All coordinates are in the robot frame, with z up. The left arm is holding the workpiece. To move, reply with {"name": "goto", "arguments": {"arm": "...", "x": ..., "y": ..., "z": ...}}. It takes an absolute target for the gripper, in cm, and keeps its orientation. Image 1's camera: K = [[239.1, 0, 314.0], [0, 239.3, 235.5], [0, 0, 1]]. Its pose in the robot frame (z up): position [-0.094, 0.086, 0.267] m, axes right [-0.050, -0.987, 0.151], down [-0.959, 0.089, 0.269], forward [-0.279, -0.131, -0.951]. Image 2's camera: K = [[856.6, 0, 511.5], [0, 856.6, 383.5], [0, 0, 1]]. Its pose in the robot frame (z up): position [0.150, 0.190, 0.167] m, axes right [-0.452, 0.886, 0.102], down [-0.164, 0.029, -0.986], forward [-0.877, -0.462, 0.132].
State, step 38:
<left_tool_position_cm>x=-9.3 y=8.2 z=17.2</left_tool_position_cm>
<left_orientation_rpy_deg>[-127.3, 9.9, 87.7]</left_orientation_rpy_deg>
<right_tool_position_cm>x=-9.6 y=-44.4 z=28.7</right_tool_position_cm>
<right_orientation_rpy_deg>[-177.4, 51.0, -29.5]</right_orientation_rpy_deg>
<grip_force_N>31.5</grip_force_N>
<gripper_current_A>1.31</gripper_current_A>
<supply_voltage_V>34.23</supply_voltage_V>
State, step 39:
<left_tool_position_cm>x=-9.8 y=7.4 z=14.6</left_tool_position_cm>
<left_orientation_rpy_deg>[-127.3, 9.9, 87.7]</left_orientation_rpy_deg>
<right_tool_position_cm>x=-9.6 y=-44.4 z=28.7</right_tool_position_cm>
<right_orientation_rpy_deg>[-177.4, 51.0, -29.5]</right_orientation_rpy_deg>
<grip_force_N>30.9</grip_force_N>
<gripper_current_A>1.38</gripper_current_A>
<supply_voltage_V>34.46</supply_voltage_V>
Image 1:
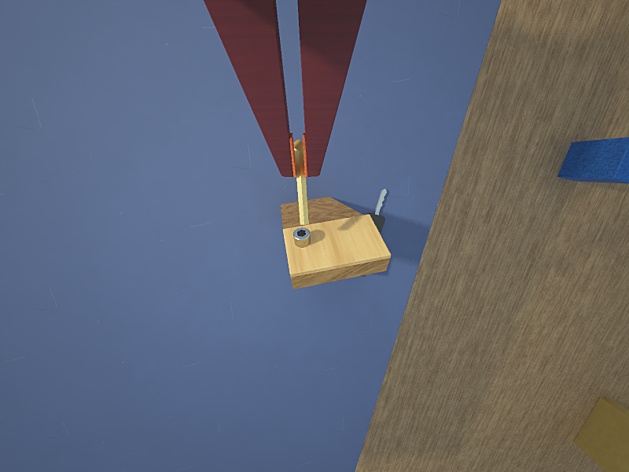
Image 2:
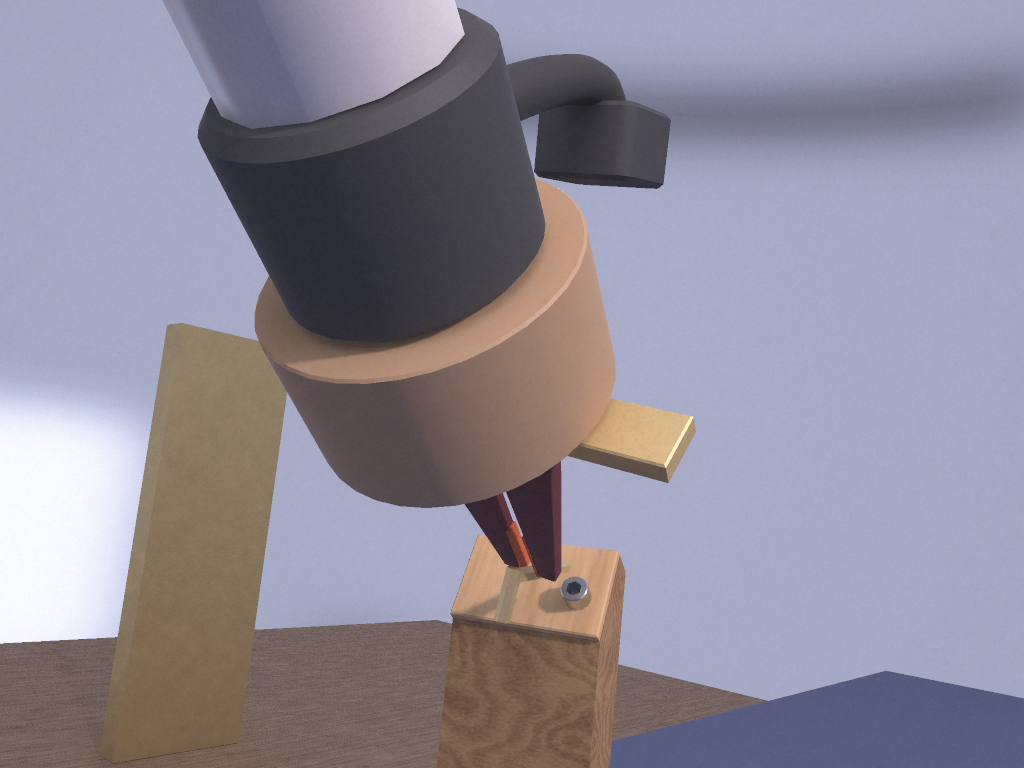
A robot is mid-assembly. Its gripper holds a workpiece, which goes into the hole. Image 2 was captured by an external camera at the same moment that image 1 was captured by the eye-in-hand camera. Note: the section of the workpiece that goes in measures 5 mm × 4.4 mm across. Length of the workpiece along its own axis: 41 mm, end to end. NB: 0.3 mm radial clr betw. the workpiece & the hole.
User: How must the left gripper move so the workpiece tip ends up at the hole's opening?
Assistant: {"name": "goto", "arguments": {"arm": "left", "x": -10.5, "y": 7.5, "z": 13.9}}
